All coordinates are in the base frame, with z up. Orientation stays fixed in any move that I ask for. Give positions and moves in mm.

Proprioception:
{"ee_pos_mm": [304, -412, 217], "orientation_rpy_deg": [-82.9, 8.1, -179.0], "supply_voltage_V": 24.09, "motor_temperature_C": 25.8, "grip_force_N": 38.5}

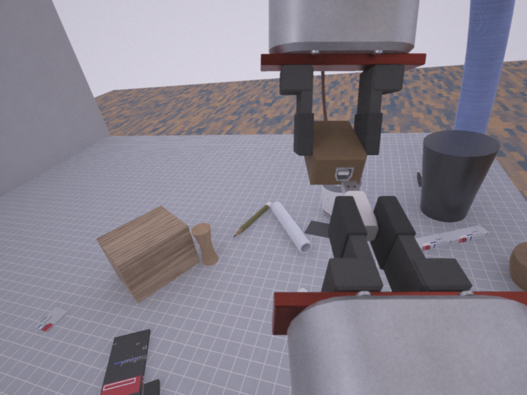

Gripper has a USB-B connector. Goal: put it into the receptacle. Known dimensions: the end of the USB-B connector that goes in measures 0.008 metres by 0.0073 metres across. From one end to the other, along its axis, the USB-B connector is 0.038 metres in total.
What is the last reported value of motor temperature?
25.8 C
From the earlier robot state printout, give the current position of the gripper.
[304, -412, 217]
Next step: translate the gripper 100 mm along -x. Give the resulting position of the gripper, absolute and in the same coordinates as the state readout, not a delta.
[204, -412, 217]
